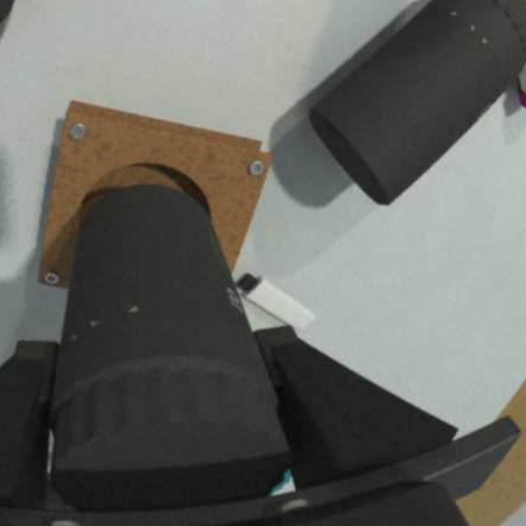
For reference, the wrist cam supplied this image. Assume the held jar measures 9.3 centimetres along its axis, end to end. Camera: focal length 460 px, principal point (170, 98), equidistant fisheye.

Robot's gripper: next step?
It's lined up and straight, so guide it straight in.
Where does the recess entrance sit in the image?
(145, 224)
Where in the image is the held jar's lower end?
(146, 243)
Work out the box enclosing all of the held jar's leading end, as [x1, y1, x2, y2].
[83, 187, 208, 292]
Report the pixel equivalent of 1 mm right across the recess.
2.7
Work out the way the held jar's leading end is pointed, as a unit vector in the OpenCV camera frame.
[-0.09, -0.23, 0.97]
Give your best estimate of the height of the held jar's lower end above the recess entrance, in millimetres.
13.9
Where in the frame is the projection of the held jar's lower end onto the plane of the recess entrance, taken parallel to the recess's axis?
(144, 224)
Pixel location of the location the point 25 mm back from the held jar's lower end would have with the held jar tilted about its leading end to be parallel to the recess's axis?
(150, 286)
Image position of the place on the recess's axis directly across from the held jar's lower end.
(146, 243)
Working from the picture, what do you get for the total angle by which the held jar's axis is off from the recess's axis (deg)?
0
